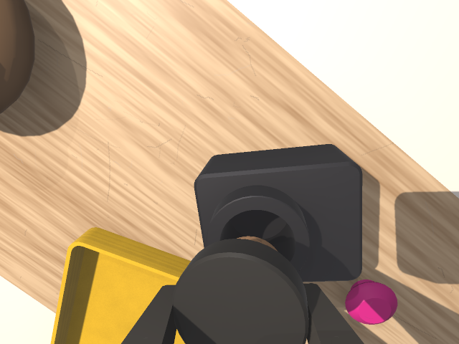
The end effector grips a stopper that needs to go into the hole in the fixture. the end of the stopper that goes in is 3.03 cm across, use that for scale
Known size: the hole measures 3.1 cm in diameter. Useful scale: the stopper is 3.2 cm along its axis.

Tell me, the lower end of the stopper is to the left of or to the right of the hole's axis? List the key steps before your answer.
Leading end at (251, 266), hole at (257, 244)
Gap along the axis ≈ 3.4 mm
Pushed straight in, it lands at (251, 261)
Its miss has a component of 4.9 px to the left
Scale that way ≈ 2.43 px/mm
Offset = 4.9 / 2.43 = 2.0 mm
=> left

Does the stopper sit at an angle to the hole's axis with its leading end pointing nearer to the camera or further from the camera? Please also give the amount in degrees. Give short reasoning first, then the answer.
If it were straight, the stopper would be seen about 35° from end-on
It's seen about 30° from end-on
Its rear end leans 35 - 30 = 5° nearer to the camera, so its leading end points further from the camera
=> further, 5 degrees

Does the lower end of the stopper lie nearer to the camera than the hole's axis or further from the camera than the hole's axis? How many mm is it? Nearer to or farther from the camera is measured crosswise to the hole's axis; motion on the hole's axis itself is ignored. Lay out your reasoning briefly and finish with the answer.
Leading end at (251, 266), hole at (257, 244)
Gap along the axis ≈ 3.4 mm
Pushed straight in, it lands at (251, 261)
Its miss has a component of 17.3 px further from the camera
Scale that way ≈ 2.11 px/mm
Offset = 17.3 / 2.11 = 8.2 mm
=> further, 8.2 mm

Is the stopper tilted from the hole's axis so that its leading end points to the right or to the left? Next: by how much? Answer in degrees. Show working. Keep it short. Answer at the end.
Leading end at (251, 266)
30 mm back along its center line: (237, 314)
If it were straight, that would be at (247, 323)
The difference has a component of 10.3 px to the left
At about 3.24 px/mm, that's 10.3 / 3.24 = 3.2 mm
Its rear end leans asin(3.2 / 30) = 6° that way, so its leading end points to the right
=> right, 6 degrees
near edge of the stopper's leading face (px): (252, 236)
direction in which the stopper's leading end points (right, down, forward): [0.22, -0.19, 0.96]
